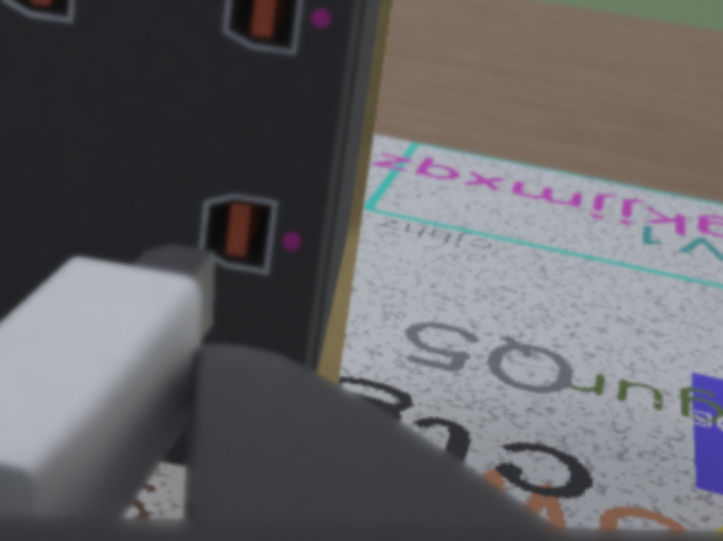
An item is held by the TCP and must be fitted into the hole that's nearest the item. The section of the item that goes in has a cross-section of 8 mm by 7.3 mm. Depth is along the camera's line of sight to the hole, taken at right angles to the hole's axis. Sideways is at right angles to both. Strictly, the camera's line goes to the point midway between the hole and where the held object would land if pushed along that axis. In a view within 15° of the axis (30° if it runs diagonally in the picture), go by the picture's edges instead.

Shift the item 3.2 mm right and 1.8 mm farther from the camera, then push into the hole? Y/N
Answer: No. Tilt the item's tail end 7° right and 6° closer to the camera, pivoting on its tip. Roll it 4° clockwise, as seen from its tail end. Then make that move, and push it straight in.

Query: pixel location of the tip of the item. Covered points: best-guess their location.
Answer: [179, 281]

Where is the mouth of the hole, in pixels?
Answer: [237, 232]

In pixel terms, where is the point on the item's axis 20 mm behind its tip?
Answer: [97, 376]

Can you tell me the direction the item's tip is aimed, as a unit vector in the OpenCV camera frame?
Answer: [0.31, -0.26, 0.92]

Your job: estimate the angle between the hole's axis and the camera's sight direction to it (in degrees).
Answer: 23

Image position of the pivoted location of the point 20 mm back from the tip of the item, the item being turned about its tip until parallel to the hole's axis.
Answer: [131, 372]

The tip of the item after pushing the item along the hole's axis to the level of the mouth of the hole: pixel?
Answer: [219, 207]

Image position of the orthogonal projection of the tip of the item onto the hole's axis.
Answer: [201, 309]
